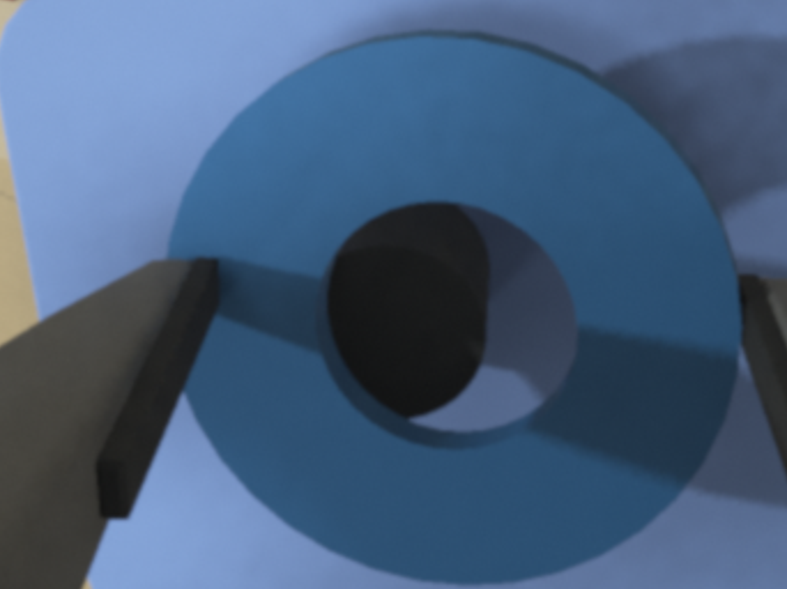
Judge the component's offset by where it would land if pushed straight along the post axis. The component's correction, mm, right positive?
-6.2 mm

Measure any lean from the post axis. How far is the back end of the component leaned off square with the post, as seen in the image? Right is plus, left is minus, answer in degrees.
-8°

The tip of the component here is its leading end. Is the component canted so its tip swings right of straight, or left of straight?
Right

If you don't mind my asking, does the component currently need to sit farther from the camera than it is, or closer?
farther

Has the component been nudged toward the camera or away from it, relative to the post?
Toward it

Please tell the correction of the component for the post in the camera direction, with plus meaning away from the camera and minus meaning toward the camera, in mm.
+6.7 mm

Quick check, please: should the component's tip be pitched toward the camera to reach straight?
Yes

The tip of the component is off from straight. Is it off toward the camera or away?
away
